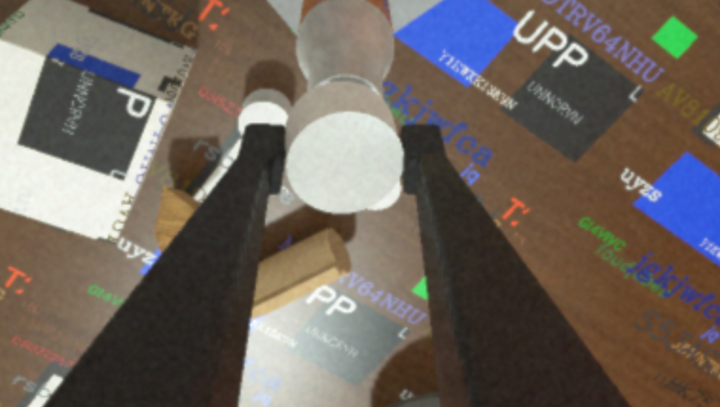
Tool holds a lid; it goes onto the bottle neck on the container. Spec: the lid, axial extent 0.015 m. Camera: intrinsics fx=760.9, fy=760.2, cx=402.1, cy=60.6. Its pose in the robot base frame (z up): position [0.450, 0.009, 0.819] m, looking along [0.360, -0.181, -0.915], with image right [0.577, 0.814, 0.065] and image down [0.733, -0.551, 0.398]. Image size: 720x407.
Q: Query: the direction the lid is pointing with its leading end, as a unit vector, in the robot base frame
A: [-0.06, -0.08, -1.00]

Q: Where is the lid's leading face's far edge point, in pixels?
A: [338, 175]

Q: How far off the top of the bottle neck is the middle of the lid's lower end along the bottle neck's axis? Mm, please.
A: 12.3 mm

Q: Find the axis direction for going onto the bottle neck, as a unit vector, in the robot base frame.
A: [0.00, 0.00, -1.00]

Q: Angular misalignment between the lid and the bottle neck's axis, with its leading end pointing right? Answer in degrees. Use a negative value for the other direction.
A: -6

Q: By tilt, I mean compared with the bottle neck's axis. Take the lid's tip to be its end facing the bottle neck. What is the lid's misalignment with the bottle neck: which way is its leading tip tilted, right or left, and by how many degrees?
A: Left, 6 degrees

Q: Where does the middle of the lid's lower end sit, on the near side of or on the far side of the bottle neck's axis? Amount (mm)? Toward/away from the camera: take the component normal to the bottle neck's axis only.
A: 1.9 mm to the near side

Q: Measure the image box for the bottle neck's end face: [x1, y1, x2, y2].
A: [304, 75, 385, 146]

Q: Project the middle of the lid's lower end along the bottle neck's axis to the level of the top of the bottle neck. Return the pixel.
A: [340, 104]

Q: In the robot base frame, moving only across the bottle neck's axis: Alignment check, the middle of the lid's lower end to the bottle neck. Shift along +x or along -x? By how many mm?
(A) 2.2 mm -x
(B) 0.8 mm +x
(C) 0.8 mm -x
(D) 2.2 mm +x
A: D

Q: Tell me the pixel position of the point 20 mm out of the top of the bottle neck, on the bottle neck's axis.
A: [344, 154]

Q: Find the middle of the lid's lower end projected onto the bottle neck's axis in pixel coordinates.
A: [344, 137]

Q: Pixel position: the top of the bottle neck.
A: [345, 111]

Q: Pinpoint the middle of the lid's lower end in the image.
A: [339, 129]

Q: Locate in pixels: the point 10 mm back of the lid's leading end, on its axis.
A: [343, 152]

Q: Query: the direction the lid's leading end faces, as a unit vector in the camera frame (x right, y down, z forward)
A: [-0.16, -0.40, 0.90]
